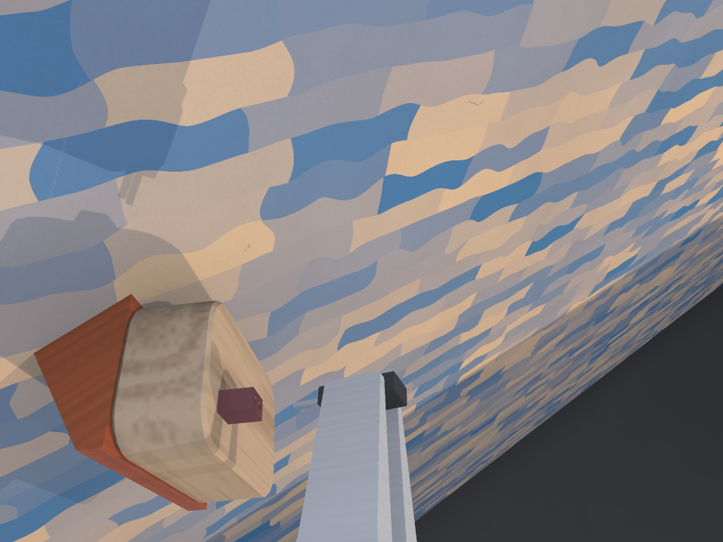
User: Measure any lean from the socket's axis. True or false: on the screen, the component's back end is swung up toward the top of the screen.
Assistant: True
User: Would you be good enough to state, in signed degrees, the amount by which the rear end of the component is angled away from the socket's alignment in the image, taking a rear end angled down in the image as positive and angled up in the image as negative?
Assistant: -5°
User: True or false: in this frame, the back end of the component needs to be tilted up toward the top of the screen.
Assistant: False
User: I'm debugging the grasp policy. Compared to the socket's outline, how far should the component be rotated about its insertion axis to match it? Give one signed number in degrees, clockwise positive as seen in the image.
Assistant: -9°
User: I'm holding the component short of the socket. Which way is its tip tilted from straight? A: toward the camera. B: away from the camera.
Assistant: B
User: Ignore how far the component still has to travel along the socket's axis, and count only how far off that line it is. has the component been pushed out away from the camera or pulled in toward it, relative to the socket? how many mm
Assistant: pushed out away from the camera, 2 mm
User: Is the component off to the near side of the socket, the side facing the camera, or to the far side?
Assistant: far
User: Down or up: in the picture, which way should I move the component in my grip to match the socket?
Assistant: up
